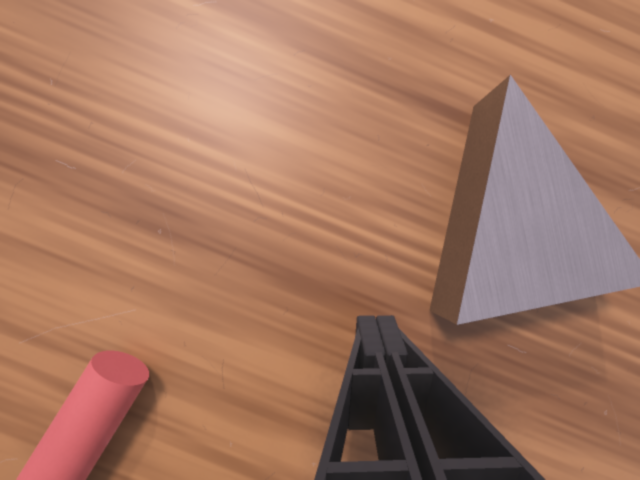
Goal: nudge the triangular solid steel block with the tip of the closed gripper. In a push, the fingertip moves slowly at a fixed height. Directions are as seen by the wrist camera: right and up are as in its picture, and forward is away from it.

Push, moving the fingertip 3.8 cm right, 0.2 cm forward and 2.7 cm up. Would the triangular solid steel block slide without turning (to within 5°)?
No.

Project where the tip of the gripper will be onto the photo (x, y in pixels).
[500, 245]
